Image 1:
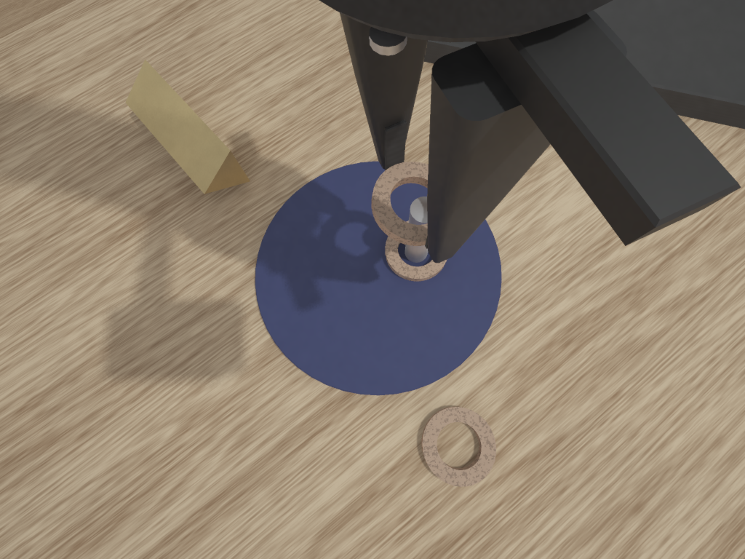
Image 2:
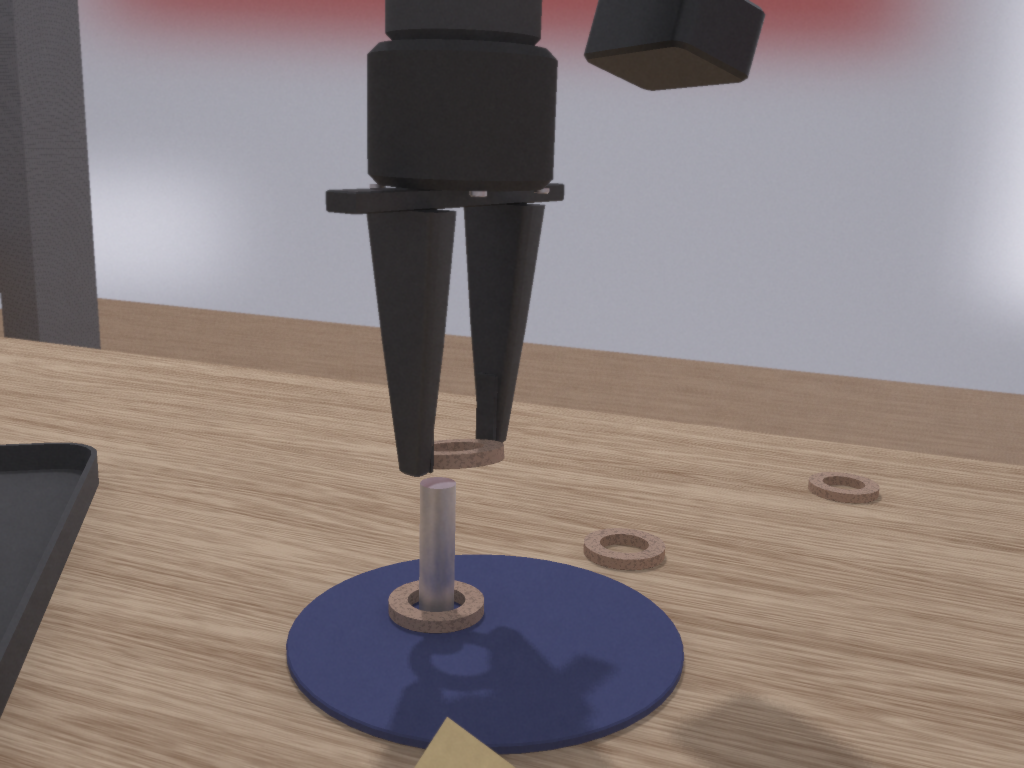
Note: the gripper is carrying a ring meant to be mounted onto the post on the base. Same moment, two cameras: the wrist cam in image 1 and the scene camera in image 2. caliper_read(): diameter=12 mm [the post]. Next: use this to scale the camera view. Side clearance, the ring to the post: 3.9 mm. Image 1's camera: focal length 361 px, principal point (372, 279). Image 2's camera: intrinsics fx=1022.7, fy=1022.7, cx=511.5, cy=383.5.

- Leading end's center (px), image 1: (413, 206)
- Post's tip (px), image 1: (424, 209)
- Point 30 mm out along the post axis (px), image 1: (433, 165)
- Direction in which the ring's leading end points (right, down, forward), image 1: [-0.12, 0.28, 0.95]
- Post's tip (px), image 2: (438, 482)
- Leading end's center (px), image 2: (454, 460)
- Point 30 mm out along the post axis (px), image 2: (439, 396)
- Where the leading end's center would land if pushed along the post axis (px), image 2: (454, 486)
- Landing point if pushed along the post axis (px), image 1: (412, 216)

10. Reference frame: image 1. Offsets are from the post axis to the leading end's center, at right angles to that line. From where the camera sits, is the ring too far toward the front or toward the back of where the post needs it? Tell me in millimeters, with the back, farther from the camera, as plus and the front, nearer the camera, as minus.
-4.2 mm

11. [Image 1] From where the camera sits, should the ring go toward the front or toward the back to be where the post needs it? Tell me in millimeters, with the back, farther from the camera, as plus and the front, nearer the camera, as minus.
+4.2 mm

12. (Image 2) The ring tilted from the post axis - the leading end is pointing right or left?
Right

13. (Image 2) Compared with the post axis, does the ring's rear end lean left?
Yes
